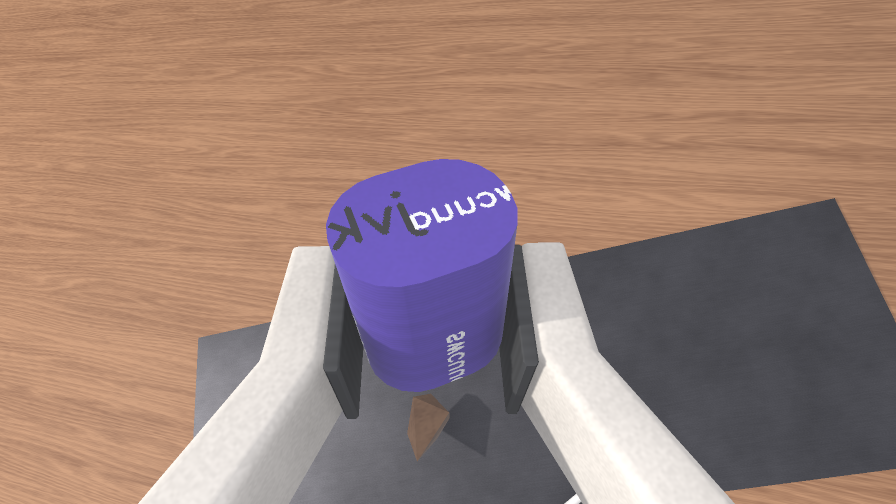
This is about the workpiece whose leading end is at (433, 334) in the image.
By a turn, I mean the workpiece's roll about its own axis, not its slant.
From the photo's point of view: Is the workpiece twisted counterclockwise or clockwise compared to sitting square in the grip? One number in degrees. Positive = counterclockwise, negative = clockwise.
20

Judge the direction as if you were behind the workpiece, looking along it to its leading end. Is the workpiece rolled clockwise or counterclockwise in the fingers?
Counterclockwise

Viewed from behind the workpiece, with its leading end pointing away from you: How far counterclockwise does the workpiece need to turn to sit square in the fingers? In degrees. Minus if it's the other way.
-20

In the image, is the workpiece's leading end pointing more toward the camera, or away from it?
Away
